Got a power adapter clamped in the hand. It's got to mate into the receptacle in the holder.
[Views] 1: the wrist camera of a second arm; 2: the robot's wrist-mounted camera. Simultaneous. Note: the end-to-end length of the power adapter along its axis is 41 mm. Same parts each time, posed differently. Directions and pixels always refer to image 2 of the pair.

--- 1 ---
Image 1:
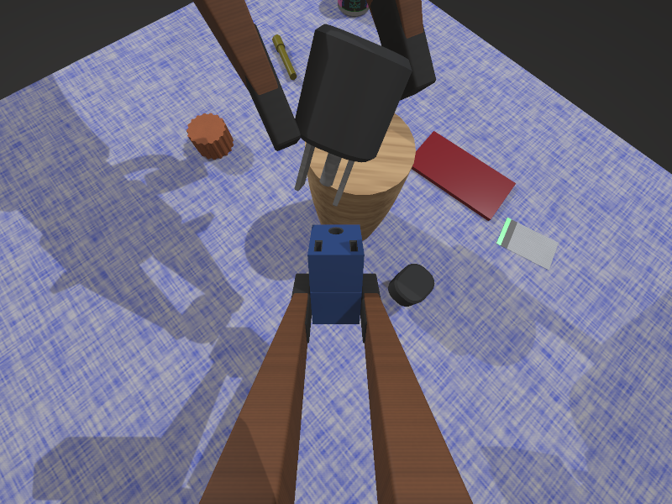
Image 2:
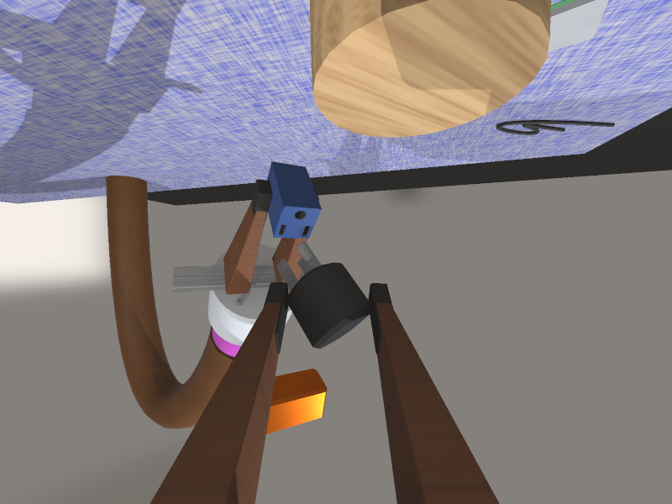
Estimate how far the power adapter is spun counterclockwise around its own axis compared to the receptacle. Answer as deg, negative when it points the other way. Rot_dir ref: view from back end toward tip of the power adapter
-11
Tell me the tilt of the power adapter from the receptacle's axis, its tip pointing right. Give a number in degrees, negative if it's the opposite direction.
-16
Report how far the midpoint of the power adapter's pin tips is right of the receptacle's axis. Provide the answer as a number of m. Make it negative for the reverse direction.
-0.0044
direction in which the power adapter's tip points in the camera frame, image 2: [-0.54, -0.76, 0.35]

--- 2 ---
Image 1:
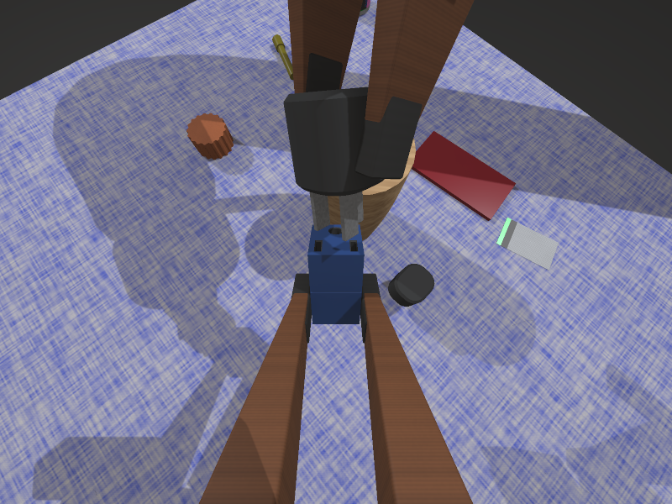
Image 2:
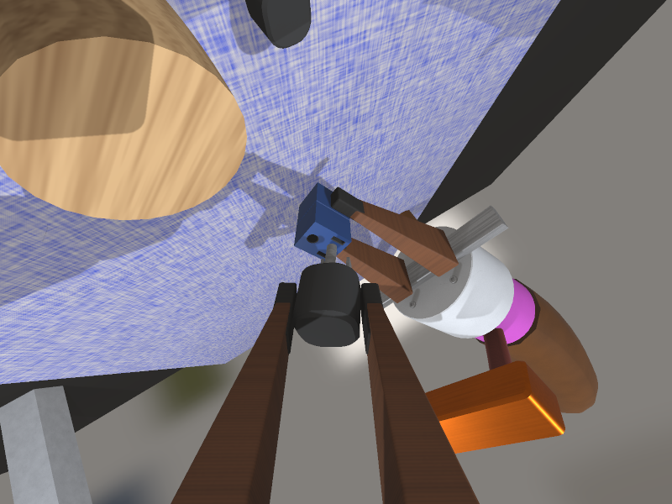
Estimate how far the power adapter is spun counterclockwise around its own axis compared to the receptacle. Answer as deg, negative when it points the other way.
-42
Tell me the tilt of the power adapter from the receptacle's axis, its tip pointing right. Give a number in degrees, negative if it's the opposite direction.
5
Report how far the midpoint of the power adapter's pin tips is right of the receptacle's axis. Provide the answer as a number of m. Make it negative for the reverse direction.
0.0060
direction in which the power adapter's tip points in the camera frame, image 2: [0.08, -0.73, 0.68]

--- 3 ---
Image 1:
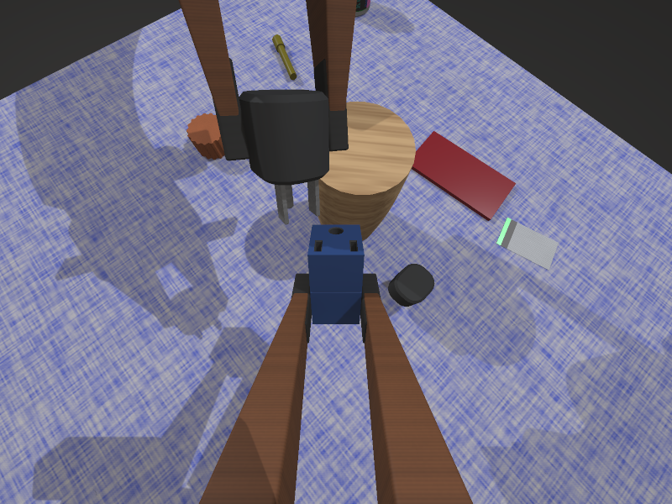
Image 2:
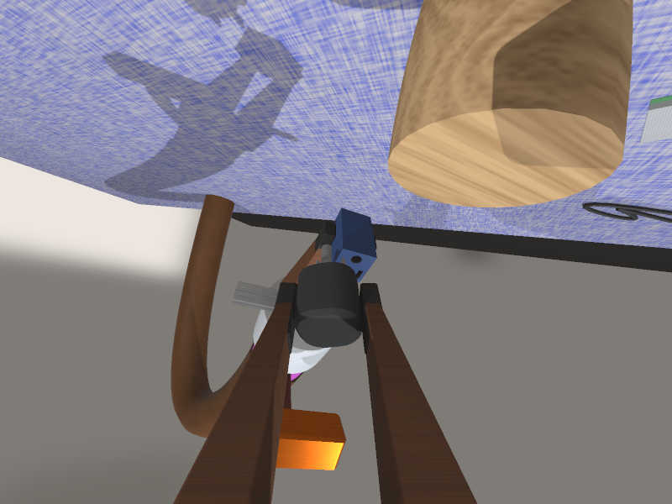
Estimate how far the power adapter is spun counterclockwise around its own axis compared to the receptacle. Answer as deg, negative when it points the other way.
32
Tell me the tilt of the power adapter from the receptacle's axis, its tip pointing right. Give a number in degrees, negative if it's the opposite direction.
0
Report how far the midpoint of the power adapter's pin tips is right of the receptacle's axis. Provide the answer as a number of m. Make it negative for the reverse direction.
-0.0113
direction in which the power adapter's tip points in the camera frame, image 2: [-0.01, -0.71, 0.70]
